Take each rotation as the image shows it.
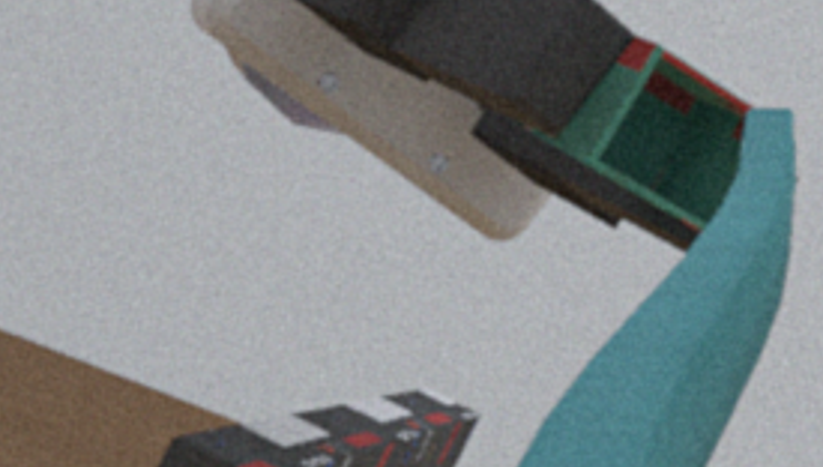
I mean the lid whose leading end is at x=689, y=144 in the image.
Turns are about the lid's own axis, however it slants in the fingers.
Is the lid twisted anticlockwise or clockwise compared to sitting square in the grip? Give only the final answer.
anticlockwise

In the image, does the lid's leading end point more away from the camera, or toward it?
toward
